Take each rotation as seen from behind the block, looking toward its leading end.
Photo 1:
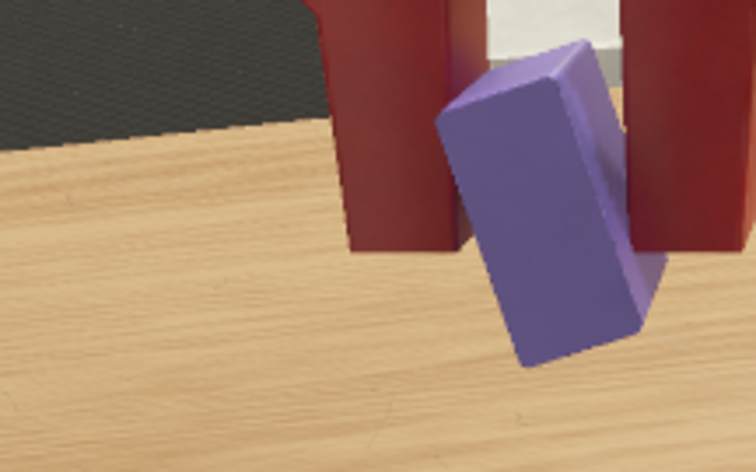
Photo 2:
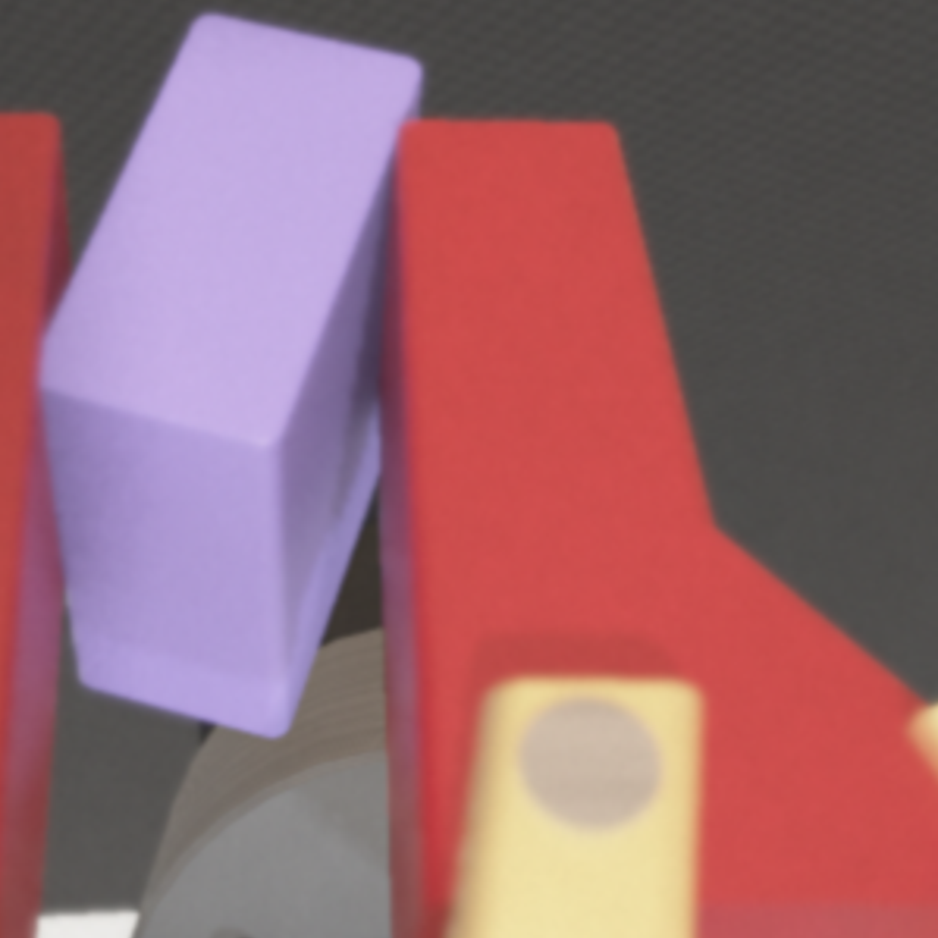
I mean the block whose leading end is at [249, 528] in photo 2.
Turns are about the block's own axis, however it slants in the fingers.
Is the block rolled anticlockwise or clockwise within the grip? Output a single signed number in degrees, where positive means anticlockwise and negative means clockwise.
-17
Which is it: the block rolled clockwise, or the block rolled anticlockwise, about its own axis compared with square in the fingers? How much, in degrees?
clockwise, 17°
